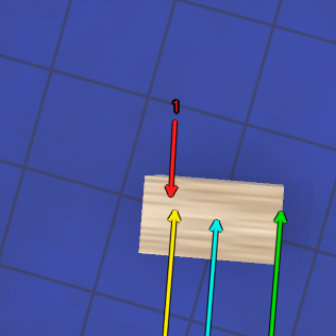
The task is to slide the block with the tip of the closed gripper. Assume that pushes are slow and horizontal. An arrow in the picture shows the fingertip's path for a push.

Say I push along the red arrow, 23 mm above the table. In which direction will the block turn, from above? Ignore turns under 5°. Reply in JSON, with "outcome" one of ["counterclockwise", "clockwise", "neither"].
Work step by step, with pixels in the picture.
The push goes from (174, 121) to (170, 195).
In the picture, it goes mostly down.
The center of mass is at (215, 216).
The push's line passes left of the center of mass.
Pushing down, left of the center of mass, turns it counterclockwise.
Answer: {"outcome": "counterclockwise"}
